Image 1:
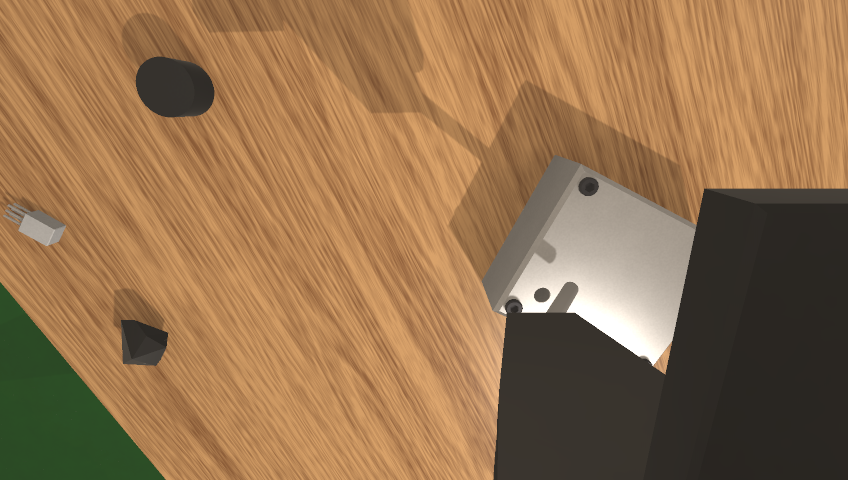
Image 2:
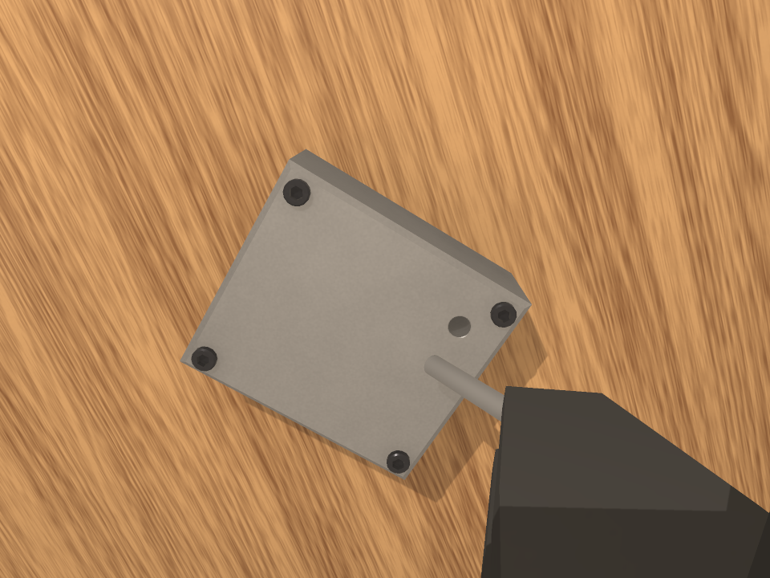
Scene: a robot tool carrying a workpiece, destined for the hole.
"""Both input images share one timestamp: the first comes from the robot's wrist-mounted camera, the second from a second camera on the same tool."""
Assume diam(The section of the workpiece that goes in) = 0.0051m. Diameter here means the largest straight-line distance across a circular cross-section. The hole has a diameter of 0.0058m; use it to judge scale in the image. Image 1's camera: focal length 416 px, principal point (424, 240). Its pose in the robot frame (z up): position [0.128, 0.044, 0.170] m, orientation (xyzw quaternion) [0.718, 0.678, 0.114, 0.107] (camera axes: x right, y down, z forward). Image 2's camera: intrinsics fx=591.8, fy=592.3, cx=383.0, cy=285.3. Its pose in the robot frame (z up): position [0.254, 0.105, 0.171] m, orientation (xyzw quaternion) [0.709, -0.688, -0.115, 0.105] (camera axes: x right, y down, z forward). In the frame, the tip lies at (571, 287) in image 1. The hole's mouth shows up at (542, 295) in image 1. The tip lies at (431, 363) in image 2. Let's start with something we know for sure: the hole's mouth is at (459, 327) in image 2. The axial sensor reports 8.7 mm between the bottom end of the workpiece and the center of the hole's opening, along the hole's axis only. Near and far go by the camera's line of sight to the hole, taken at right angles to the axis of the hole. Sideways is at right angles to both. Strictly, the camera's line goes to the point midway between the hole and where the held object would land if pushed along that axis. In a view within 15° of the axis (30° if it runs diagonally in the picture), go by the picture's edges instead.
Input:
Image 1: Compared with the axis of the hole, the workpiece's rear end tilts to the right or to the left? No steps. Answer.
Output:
Left
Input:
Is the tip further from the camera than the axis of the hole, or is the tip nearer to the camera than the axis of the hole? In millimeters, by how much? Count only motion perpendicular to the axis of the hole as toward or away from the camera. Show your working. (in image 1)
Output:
Image 1: tip at (571, 287), hole at (542, 295)
Image 2: tip at (431, 363), hole at (459, 327)
Let g be the gap along the axis, d the offset away from image 1's camera, and s the offset to the right in image 1
s ≈ 9.8 mm
In image 1 it looks 3.0 mm out along the axis: 0.5 g + 0.86 d - 0.05 s = 3.0
In image 2 it looks 6.9 mm out along the axis: 0.38 g - 0.88 d + 0.27 s = 6.9
Solving: g = 8.8 mm, d = -1.0 mm
So: Nearer, 1.0 mm
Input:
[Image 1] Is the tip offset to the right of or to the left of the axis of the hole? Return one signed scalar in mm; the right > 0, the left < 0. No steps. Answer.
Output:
9.8
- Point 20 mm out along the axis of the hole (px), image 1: (559, 321)
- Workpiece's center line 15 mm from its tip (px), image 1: (559, 306)
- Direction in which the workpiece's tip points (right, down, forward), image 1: [0.52, -0.30, 0.80]
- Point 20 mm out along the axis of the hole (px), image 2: (468, 360)
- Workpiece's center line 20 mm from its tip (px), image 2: (485, 397)
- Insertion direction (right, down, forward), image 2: [0.02, -0.31, 0.95]
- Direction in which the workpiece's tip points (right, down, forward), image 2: [-0.53, -0.26, 0.81]
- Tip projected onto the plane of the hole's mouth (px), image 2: (429, 349)
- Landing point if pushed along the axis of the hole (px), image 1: (562, 278)
